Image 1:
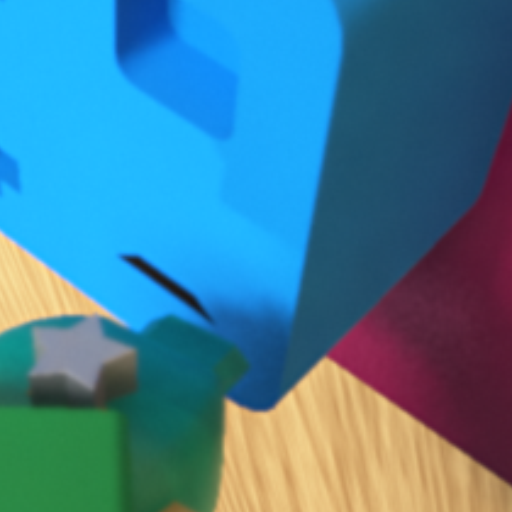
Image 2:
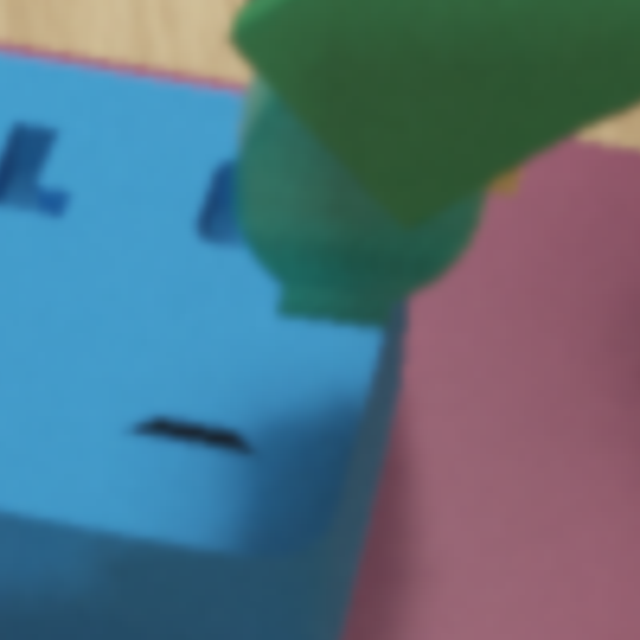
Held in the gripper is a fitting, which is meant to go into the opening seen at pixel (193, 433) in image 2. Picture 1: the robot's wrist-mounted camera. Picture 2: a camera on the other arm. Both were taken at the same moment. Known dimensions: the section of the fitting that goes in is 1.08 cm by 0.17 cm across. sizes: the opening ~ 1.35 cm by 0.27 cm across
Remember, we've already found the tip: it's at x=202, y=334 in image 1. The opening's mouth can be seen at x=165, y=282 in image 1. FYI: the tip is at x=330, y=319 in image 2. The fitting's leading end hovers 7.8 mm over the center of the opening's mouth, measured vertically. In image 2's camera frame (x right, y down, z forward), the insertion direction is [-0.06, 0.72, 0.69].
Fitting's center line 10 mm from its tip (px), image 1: x=135, y=400
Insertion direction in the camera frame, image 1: [0.69, -0.65, 0.33]
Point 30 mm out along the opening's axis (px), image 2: x=196, y=205
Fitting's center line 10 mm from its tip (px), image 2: x=346, y=235
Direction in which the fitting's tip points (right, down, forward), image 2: [-0.16, 0.81, 0.57]
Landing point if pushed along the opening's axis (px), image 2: x=326, y=374
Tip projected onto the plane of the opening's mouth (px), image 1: x=258, y=280
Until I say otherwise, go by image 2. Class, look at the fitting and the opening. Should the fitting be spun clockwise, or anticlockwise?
clockwise
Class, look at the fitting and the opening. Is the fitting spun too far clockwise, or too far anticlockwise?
anticlockwise
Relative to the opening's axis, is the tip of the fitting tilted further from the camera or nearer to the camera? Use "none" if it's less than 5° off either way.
Nearer
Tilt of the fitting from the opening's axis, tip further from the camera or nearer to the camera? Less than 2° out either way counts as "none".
Nearer
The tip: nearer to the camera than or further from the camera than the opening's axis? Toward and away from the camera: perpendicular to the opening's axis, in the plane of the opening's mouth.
Further
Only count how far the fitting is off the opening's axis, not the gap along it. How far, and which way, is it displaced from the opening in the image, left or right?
12.5 mm right
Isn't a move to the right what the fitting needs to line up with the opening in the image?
No
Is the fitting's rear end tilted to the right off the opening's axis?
Yes
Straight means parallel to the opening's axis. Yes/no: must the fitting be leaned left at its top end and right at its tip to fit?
yes
